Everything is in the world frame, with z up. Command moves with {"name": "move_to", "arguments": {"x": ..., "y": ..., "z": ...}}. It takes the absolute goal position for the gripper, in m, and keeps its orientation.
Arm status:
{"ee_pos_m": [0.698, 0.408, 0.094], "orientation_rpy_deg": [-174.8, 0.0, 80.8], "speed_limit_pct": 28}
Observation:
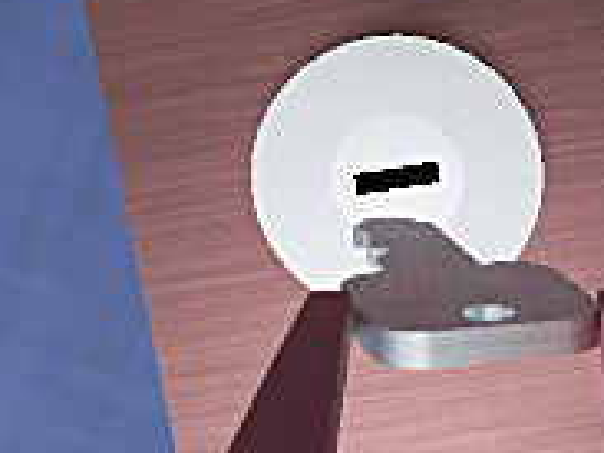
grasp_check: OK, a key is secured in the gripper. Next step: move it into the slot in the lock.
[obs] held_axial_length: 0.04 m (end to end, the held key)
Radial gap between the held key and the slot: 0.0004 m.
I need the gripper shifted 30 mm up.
{"name": "move_to", "arguments": {"x": 0.698, "y": 0.408, "z": 0.124}}
